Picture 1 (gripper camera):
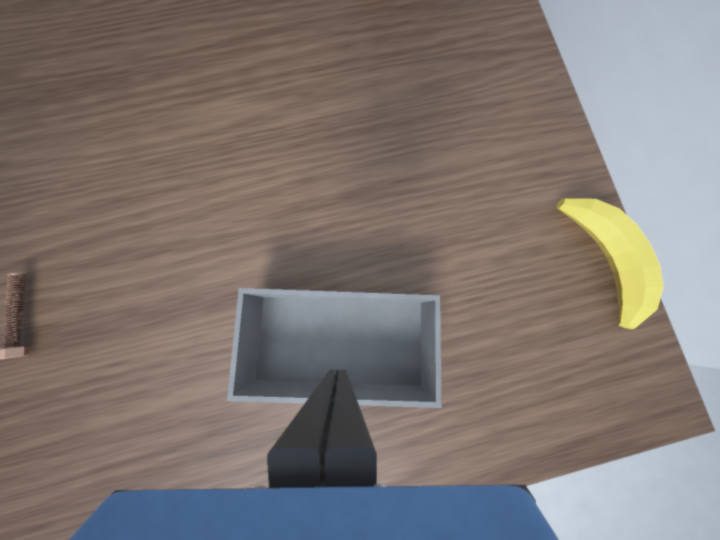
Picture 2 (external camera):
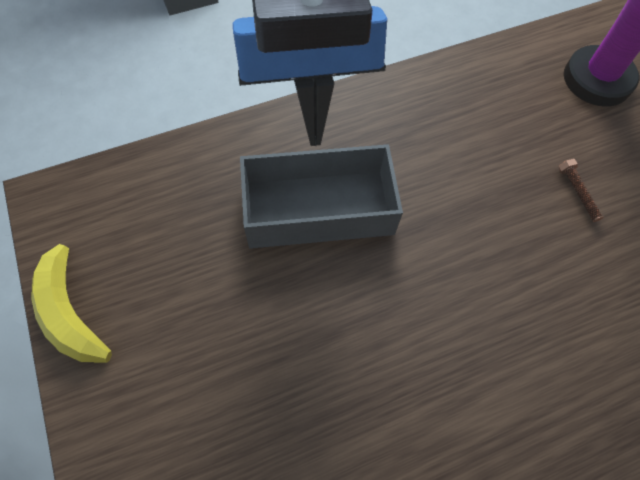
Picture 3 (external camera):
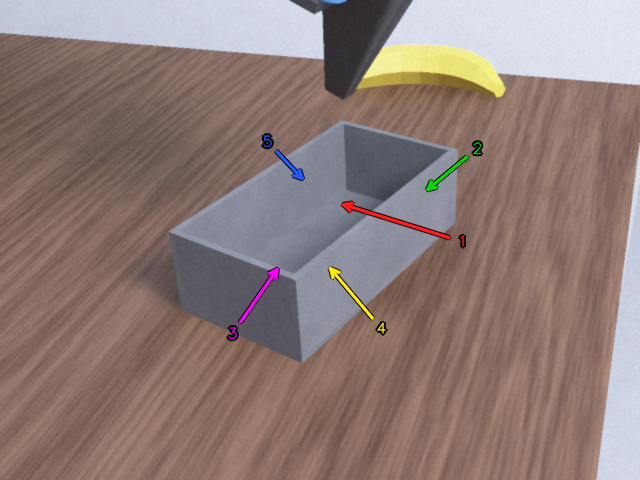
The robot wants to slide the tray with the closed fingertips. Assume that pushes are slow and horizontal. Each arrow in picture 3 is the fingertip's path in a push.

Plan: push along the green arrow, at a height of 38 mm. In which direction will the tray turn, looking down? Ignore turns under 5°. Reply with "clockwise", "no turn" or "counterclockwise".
clockwise

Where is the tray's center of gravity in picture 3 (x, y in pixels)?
(325, 236)
